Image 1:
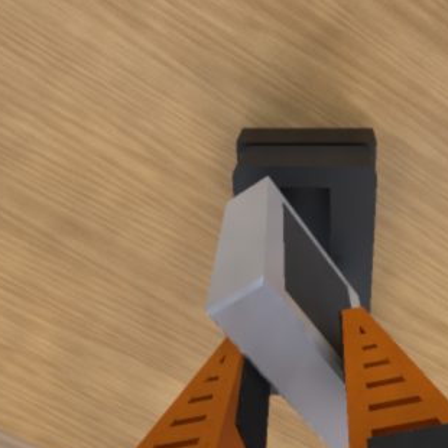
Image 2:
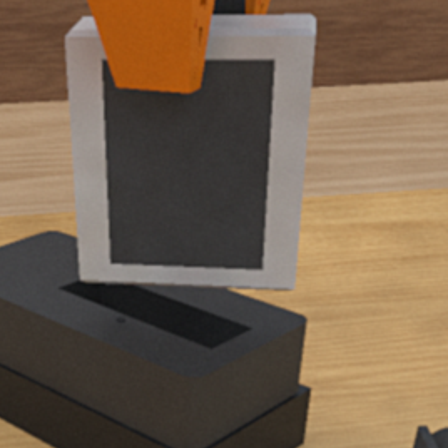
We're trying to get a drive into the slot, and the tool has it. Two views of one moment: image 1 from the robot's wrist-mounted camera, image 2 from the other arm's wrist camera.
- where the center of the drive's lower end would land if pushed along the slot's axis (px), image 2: (186, 314)

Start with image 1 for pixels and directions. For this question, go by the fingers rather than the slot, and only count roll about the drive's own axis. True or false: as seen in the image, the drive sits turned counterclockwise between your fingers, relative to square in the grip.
True

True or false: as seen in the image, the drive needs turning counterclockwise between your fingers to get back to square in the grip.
False
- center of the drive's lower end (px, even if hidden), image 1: (295, 249)
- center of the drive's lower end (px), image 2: (188, 274)

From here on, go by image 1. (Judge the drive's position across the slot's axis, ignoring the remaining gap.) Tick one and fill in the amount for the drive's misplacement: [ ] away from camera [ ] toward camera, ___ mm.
Toward camera, 8.1 mm

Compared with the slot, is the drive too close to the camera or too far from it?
Too close
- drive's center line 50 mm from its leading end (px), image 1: (302, 370)
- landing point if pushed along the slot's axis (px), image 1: (296, 233)
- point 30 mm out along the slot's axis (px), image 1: (302, 317)

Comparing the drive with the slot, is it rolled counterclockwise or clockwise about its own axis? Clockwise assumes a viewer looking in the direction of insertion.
counterclockwise

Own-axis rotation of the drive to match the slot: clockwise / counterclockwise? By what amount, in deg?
clockwise, 33.2°

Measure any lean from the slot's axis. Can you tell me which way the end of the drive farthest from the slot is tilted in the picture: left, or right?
Right
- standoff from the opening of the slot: 9.5 mm
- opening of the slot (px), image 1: (305, 257)
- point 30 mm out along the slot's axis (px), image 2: (155, 176)
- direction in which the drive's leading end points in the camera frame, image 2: [0.05, 0.82, 0.58]
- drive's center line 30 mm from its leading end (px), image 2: (190, 137)
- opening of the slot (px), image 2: (151, 307)
